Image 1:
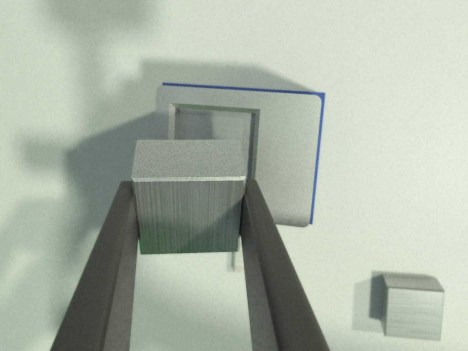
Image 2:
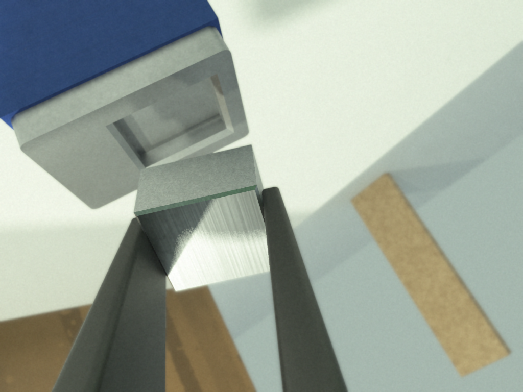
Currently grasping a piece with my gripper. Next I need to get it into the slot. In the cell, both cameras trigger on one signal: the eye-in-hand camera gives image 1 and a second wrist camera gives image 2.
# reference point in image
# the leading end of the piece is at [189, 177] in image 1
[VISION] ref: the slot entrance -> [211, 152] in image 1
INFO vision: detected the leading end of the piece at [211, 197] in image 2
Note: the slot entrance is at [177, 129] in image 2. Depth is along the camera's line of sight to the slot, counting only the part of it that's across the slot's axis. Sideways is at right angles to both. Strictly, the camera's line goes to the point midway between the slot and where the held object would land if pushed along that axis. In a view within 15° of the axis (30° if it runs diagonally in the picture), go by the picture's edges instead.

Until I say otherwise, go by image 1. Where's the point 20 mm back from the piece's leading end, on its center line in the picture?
[189, 217]
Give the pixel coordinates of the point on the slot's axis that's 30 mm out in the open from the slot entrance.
[191, 161]
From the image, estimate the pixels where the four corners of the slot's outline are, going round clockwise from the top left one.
[173, 107], [255, 113], [249, 196], [170, 187]
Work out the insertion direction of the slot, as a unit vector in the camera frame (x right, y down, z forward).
[0.18, -0.17, 0.97]
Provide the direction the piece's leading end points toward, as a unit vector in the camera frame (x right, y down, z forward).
[-0.09, -0.63, 0.77]
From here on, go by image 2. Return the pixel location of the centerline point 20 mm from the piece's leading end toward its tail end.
[212, 241]
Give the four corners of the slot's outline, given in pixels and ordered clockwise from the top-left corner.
[113, 126], [212, 79], [229, 132], [147, 172]
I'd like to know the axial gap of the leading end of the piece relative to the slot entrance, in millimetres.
31.7 mm
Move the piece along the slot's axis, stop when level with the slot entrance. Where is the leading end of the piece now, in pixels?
[173, 121]
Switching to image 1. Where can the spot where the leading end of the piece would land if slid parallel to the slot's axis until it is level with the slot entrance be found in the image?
[210, 164]
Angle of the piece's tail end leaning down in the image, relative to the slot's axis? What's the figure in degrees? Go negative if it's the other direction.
33.2
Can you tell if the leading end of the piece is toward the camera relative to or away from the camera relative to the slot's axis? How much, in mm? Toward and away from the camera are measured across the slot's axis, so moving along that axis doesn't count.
away, 3.0 mm
